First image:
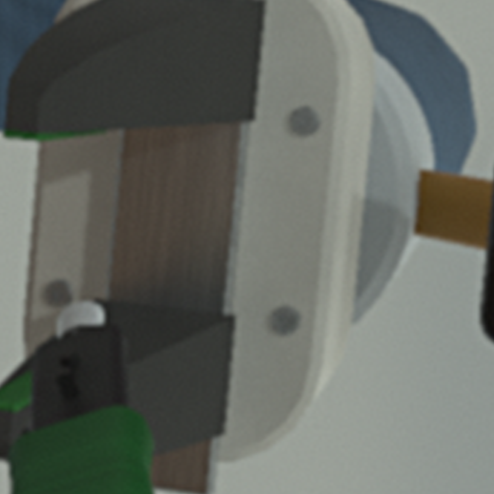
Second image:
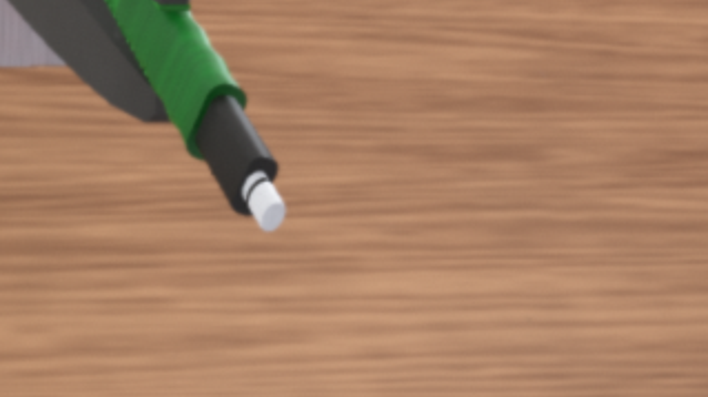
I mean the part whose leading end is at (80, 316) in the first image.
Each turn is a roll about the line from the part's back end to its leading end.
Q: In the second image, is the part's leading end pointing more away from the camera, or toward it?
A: Toward
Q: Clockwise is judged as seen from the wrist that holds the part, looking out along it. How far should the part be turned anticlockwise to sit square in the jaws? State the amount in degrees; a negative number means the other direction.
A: -20
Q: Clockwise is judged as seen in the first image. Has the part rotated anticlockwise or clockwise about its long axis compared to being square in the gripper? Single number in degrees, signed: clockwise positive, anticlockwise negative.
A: -20
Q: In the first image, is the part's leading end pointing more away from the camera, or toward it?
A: Away
